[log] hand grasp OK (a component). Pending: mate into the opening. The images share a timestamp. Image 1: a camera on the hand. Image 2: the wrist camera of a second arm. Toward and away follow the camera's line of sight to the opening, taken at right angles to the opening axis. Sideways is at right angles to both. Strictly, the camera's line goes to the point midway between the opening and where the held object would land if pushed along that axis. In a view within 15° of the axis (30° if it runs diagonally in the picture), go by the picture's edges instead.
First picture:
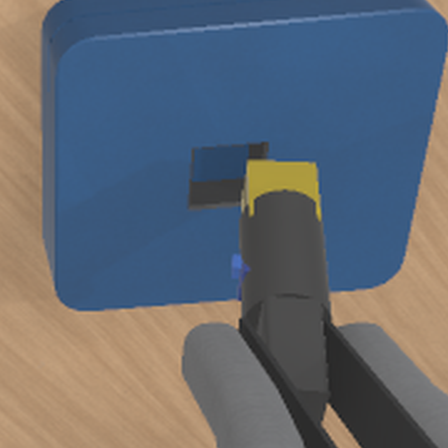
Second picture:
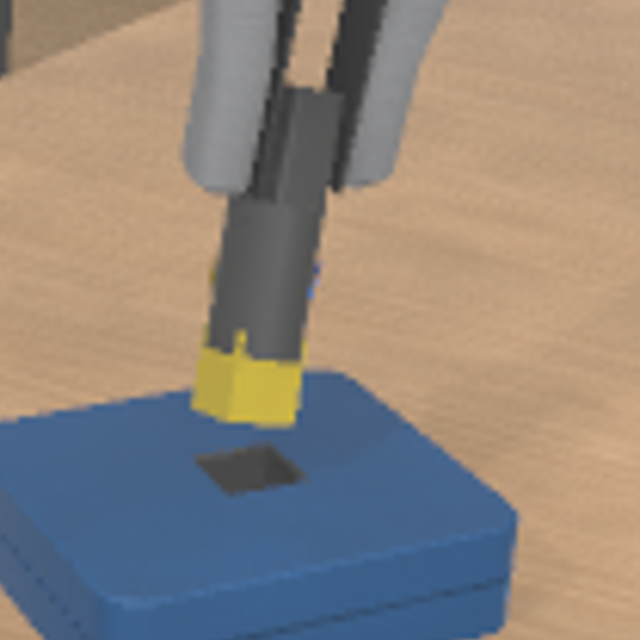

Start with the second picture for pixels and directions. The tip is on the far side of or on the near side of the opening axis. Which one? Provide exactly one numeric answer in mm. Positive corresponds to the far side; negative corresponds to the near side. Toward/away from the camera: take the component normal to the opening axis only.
-6.8

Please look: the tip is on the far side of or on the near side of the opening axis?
near side

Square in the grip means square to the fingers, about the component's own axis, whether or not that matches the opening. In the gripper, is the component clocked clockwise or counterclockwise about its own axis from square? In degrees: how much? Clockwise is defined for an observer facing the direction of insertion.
8 degrees counterclockwise

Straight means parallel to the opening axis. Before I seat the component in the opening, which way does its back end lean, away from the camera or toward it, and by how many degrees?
Away from the camera, by 18 degrees.

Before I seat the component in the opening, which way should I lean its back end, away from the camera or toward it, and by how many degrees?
Toward the camera, by 18 degrees.
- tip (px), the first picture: [277, 182]
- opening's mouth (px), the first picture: [227, 176]
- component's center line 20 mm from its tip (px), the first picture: [284, 283]
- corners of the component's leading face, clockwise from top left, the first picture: [249, 160], [314, 162], [305, 204], [242, 201]
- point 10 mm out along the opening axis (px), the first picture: [244, 211]
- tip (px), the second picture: [242, 417]
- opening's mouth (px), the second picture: [249, 468]
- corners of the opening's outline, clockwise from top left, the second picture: [193, 457], [267, 444], [306, 479], [230, 493]
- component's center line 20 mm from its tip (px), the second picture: [266, 263]
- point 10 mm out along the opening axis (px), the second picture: [254, 399]
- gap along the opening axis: 10.5 mm
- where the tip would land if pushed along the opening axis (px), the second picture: [237, 490]
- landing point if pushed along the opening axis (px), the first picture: [257, 147]
